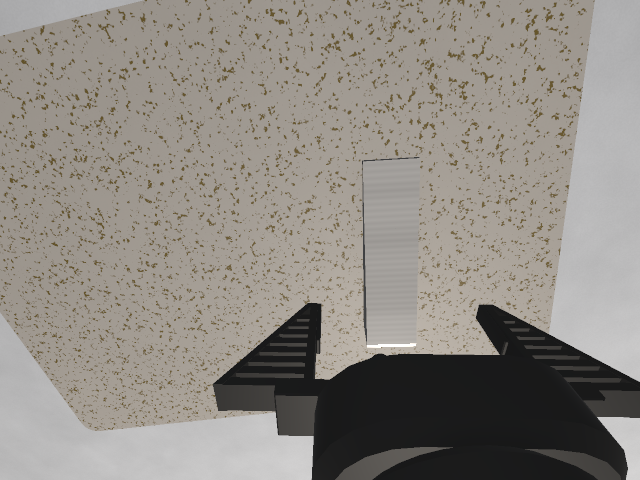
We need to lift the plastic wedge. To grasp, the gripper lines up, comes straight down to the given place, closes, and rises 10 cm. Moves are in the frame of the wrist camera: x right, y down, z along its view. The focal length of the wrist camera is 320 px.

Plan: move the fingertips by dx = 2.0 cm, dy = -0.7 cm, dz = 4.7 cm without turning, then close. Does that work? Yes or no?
Yes

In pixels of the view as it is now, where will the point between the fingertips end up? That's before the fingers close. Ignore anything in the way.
(413, 281)

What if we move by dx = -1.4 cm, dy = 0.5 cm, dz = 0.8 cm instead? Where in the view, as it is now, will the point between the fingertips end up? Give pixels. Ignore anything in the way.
(364, 317)

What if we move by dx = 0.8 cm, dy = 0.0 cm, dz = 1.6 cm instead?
(406, 303)

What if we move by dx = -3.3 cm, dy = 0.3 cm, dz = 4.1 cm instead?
(323, 300)

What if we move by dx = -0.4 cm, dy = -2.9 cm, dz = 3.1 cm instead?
(377, 244)
